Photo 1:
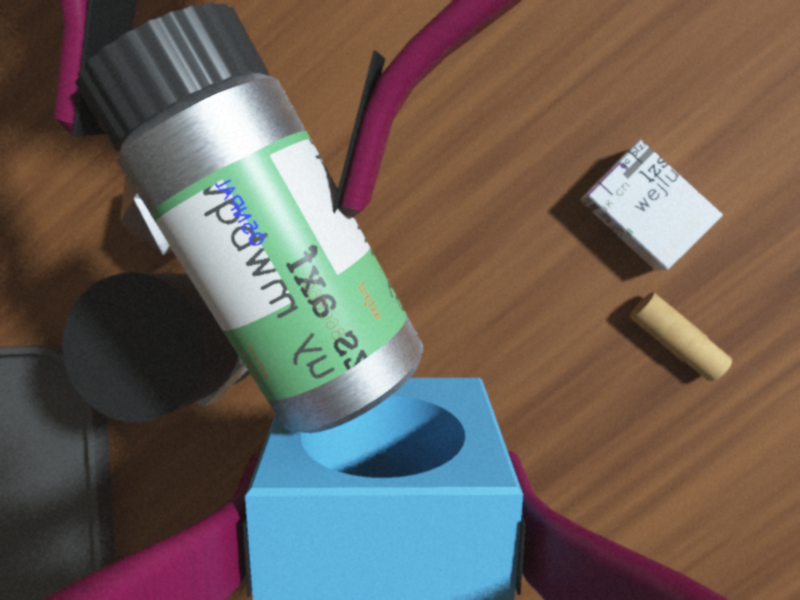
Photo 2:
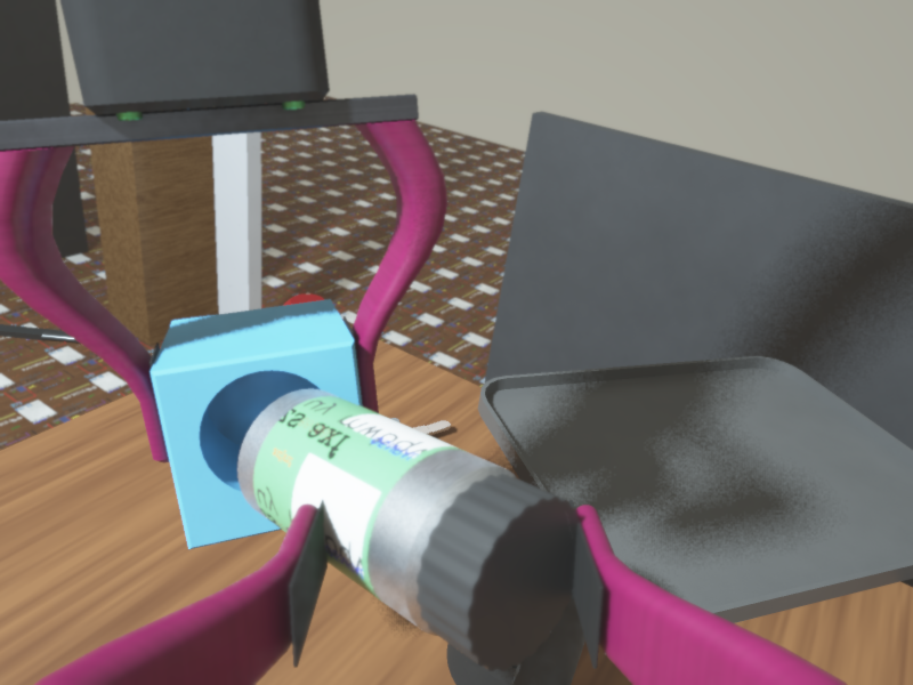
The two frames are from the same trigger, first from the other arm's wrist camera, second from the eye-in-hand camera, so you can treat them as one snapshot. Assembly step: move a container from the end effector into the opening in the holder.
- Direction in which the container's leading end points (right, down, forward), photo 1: [0.47, 0.86, 0.22]
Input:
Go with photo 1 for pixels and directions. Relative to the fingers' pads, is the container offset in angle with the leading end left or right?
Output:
Right
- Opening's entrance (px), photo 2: x=270, y=434
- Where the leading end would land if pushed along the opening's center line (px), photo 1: x=357, y=426
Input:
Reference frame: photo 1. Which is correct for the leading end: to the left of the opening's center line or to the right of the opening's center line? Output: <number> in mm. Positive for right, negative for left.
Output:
-5.3
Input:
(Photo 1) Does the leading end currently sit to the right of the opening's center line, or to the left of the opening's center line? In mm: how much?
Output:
5.3 mm left
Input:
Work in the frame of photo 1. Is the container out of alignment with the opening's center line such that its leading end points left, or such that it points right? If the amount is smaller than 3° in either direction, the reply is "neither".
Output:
Right
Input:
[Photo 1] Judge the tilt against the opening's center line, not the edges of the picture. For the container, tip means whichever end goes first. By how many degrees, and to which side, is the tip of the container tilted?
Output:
28.2° to the right
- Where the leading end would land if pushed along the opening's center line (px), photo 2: x=293, y=438
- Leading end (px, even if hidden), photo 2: x=295, y=451
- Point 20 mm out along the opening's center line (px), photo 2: x=273, y=467
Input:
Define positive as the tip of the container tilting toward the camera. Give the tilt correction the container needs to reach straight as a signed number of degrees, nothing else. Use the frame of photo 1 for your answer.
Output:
-4.1
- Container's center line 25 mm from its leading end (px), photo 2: x=357, y=486
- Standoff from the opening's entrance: 8.4 mm
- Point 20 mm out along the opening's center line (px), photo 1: x=383, y=340
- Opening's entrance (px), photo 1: x=383, y=431
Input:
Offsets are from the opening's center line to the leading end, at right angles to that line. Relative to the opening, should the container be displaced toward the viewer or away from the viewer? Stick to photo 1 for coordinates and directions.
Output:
Toward the viewer
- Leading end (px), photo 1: x=357, y=389
